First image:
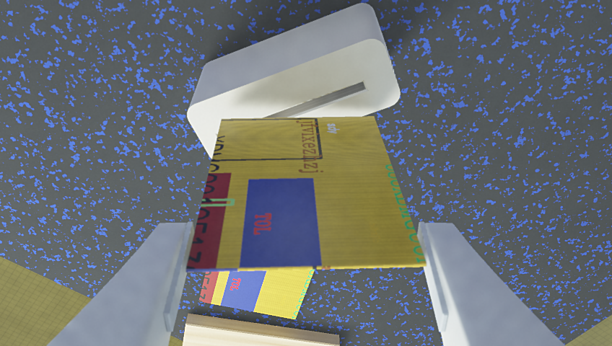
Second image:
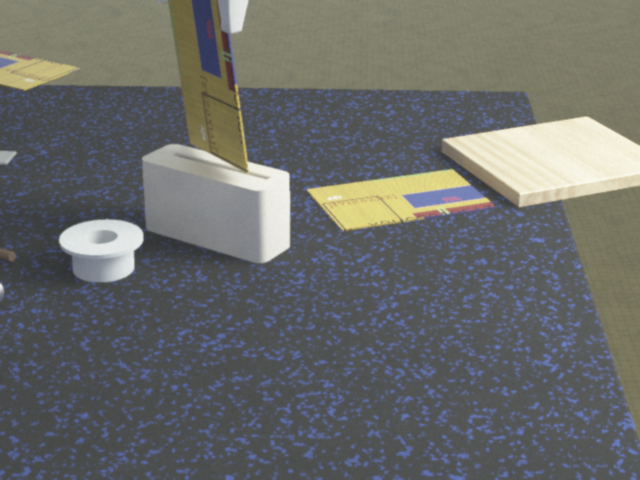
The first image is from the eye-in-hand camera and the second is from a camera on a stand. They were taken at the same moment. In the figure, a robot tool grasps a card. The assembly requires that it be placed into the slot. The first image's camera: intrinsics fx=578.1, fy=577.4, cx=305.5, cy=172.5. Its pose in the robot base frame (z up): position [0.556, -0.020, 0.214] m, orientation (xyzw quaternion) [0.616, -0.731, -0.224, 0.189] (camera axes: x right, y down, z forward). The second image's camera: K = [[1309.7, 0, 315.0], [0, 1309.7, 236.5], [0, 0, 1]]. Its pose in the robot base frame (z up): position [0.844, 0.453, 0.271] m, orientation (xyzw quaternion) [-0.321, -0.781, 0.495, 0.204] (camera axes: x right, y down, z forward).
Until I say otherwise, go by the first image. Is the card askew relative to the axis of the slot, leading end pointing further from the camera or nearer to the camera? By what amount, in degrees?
6° further
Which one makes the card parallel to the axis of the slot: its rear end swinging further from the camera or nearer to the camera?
Further
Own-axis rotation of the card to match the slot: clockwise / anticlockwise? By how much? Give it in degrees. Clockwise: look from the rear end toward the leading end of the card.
22° anticlockwise
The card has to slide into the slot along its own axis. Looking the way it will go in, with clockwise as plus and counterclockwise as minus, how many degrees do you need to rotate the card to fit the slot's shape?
-22°
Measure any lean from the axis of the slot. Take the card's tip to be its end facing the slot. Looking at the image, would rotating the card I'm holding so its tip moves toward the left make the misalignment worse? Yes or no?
Yes
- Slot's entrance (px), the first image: [290, 112]
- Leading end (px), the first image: [297, 118]
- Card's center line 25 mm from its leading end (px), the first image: [299, 149]
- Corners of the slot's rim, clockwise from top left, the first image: [217, 134], [363, 82], [366, 89], [221, 141]
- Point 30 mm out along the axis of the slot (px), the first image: [287, 157]
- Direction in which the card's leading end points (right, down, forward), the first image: [-0.04, -0.47, 0.88]
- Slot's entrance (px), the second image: [220, 165]
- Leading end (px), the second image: [218, 158]
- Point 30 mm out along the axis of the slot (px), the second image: [218, 107]
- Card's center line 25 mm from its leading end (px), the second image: [211, 110]
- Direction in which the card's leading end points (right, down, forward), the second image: [0.10, 0.89, 0.45]
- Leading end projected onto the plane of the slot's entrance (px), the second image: [218, 163]
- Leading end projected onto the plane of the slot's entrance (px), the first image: [298, 114]
